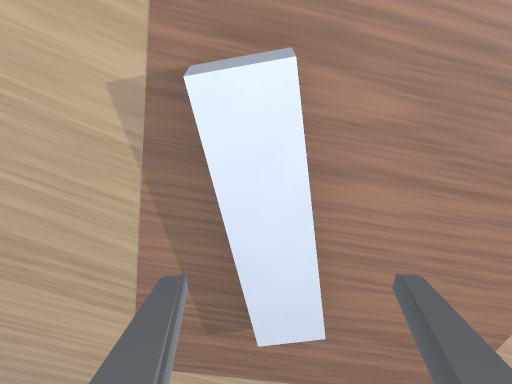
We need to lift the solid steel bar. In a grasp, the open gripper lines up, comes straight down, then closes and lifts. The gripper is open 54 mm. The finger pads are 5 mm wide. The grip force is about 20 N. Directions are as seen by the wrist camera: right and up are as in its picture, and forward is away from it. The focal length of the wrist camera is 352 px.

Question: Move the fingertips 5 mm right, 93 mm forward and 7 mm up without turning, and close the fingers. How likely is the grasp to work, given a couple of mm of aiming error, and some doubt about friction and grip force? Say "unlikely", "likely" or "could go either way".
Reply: could go either way

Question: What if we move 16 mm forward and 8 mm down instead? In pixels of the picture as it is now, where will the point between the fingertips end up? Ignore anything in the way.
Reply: (285, 293)

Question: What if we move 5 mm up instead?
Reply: (290, 260)
